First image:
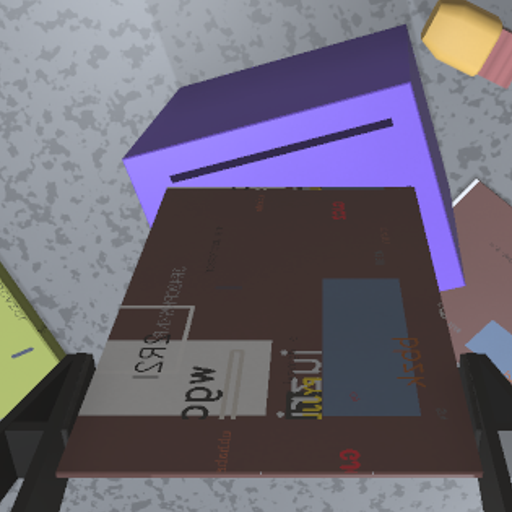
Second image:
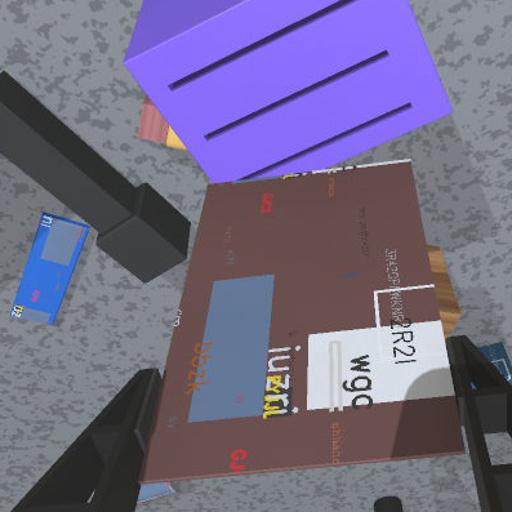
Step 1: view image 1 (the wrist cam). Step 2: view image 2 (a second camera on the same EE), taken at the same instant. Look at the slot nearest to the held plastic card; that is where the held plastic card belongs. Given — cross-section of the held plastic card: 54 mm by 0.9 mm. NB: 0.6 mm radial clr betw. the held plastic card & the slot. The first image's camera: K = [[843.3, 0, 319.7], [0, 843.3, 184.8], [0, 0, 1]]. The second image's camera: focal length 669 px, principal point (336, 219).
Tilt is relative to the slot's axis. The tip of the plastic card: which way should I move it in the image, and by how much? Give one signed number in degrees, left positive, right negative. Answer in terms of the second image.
5°
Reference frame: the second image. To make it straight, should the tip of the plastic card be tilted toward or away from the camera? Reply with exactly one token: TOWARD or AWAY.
TOWARD
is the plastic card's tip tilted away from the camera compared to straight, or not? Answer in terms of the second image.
yes
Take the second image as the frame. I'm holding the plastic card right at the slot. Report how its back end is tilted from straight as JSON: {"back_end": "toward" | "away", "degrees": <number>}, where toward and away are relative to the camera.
{"back_end": "toward", "degrees": 2}
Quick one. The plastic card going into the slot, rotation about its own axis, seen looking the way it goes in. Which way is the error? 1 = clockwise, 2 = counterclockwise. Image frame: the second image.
1
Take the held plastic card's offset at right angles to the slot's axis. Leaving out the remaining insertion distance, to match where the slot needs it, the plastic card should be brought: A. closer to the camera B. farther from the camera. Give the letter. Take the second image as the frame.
B
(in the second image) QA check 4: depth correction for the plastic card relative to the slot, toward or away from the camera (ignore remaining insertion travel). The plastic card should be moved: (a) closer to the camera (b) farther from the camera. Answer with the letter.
b
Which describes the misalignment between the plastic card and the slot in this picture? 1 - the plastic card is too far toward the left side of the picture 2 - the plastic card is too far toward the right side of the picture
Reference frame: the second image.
1
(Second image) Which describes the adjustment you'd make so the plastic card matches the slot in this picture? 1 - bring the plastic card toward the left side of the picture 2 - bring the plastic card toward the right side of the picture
2
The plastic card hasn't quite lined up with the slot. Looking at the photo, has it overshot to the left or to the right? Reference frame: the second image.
It has overshot to the left.
